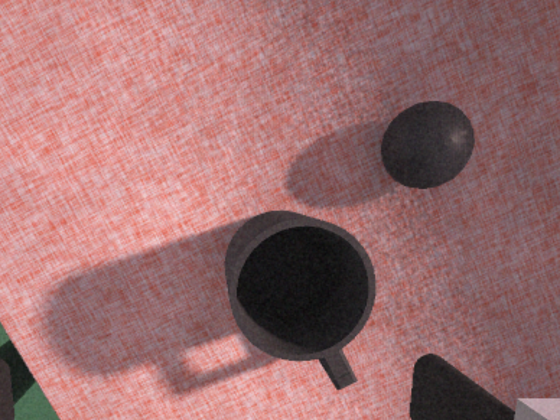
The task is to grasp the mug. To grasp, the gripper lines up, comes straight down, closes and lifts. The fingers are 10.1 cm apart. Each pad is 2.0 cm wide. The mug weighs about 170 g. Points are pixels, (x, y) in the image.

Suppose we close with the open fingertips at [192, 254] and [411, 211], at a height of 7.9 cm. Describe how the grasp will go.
The fingers miss it, and close on air.
